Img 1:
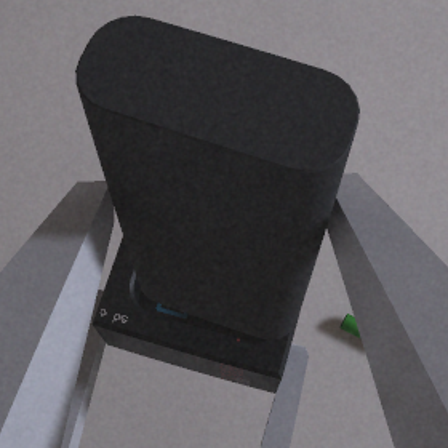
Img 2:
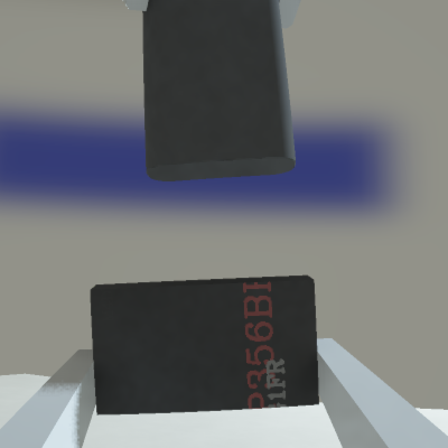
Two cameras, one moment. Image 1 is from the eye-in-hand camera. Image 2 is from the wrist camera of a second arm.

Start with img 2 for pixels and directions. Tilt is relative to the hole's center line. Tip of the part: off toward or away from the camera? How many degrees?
Toward, 2°

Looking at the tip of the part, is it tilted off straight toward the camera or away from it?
Toward

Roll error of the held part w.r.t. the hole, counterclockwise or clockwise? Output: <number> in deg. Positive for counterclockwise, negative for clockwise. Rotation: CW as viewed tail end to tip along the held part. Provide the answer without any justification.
-4

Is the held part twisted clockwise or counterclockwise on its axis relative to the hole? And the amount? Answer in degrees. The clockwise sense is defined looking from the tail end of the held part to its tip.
clockwise, 4°

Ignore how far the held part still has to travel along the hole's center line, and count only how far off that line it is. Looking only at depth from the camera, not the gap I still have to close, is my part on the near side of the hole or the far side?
It's on the near side.

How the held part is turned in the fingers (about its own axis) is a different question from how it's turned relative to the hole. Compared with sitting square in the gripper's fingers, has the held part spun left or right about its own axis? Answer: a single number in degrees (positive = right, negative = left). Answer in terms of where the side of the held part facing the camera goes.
-22

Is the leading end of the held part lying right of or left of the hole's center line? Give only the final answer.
right

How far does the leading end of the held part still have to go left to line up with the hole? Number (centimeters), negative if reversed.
+0.54

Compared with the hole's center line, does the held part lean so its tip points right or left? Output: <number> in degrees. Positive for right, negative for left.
+1

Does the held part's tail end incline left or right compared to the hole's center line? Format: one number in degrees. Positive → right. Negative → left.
-1
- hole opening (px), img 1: (207, 295)
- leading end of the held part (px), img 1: (219, 289)
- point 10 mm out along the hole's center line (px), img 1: (206, 286)
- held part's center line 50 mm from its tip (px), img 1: (217, 213)
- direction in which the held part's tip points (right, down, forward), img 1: [-0.01, 0.49, 0.87]
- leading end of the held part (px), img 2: (221, 169)
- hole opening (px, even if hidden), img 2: (206, 282)
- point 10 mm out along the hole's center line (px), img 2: (205, 246)
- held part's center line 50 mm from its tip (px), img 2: (211, 14)
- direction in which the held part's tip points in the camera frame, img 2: [0.06, 1.00, -0.05]
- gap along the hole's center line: 3.05 cm
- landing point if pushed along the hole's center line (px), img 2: (226, 280)
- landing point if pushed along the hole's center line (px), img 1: (220, 316)

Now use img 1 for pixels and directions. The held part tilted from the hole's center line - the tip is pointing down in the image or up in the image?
down

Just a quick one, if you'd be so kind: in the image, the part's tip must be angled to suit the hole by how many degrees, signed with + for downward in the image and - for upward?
-2°
